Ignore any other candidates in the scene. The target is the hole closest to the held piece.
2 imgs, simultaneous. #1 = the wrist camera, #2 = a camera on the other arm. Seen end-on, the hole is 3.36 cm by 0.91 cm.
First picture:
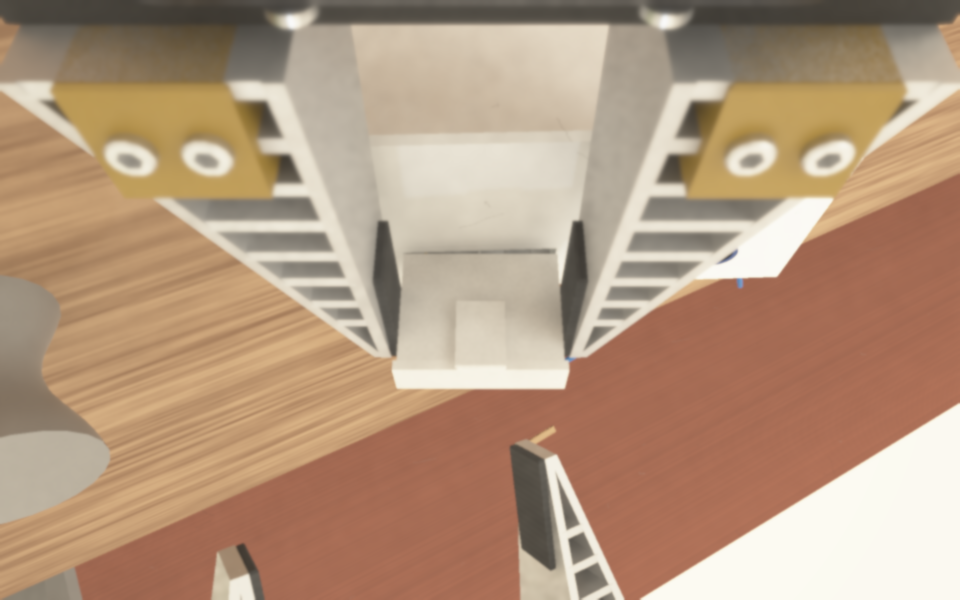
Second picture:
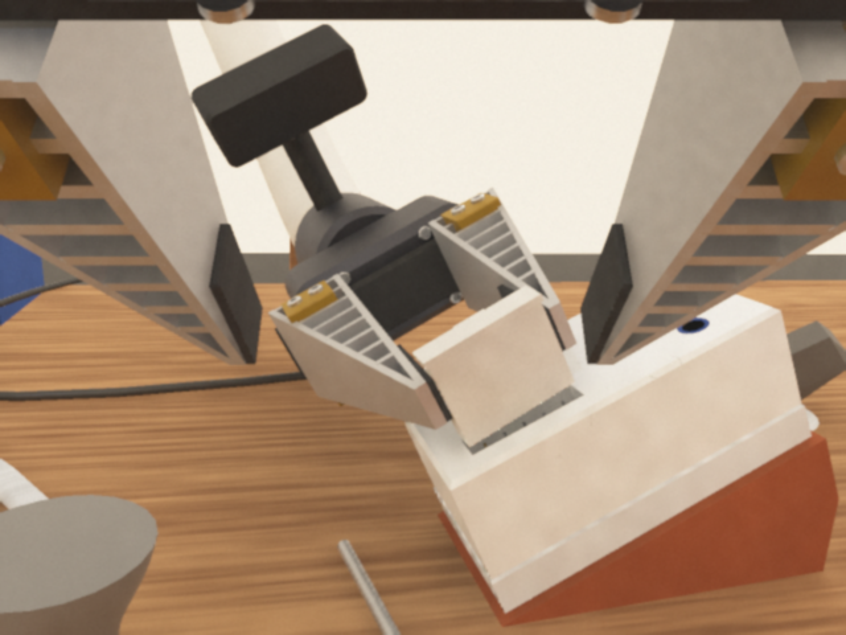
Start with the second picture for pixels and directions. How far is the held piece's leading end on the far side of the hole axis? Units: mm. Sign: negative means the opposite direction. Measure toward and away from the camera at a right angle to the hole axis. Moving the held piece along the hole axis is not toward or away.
+2.1
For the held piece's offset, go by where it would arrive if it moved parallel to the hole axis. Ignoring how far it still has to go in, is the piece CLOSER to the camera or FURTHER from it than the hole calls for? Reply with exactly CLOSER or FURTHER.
FURTHER
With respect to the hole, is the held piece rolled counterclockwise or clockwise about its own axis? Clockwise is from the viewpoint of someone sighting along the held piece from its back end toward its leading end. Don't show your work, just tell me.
counterclockwise
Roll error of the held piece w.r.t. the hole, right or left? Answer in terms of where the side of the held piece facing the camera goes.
right
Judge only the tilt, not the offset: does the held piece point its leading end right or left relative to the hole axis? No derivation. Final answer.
right
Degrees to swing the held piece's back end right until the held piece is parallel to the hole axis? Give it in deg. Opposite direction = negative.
+3
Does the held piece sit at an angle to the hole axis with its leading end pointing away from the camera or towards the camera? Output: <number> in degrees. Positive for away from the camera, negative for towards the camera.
+1
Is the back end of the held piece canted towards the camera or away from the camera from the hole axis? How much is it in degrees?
1° towards
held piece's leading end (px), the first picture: [480, 263]
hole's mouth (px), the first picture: [479, 262]
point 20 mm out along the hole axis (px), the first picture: [485, 341]
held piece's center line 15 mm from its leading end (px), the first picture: [480, 323]
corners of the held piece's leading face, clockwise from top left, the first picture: [403, 252], [557, 252], [554, 274], [407, 274]
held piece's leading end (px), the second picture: [516, 408]
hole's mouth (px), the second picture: [522, 417]
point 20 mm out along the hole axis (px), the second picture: [496, 354]
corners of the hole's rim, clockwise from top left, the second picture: [460, 440], [568, 382], [584, 394], [472, 455]
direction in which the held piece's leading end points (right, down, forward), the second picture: [0.42, 0.83, 0.37]
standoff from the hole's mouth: 1.9 mm
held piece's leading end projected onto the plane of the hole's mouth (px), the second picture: [518, 414]
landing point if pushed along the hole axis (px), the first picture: [480, 256]
